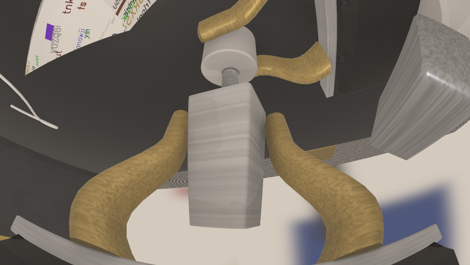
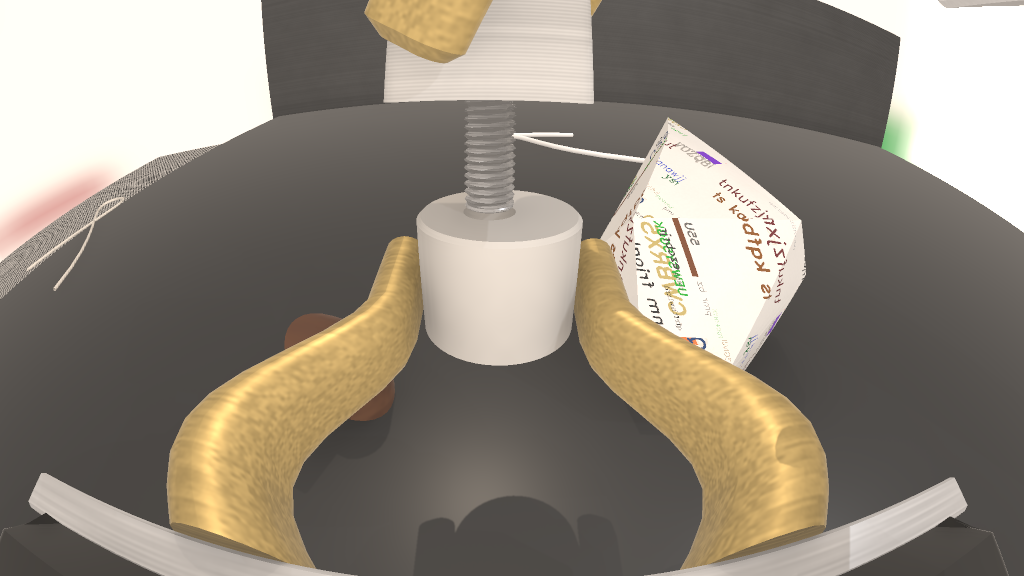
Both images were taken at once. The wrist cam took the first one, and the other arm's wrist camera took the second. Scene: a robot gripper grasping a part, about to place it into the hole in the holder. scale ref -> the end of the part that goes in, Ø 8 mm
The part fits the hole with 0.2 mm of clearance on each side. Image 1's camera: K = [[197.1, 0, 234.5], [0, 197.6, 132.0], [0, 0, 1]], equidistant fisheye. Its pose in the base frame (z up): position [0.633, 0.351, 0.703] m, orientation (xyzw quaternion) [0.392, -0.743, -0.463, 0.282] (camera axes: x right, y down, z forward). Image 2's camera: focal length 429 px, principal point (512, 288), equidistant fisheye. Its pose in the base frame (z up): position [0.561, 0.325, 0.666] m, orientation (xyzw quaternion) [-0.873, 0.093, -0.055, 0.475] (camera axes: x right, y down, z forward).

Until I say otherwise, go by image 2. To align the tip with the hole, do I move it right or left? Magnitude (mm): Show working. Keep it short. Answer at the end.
Tip at (489, 205), hole at (489, 211)
Gap along the axis ≈ 0.9 mm
Pushed straight in, it lands at (489, 211)
Its miss has a component of 0.0 px left
Scale that way ≈ 6.21 px/mm
Offset = 0.0 / 6.21 = 0.0 mm
Answer: 0.0 mm
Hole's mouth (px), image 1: (230, 72)
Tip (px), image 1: (230, 74)
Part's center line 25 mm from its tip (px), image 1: (229, 121)
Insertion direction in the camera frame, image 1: [0.01, -0.91, 0.41]
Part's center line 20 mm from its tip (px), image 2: (490, 80)
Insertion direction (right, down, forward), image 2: [-0.02, 0.87, 0.49]
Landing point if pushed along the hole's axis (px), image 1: (230, 72)
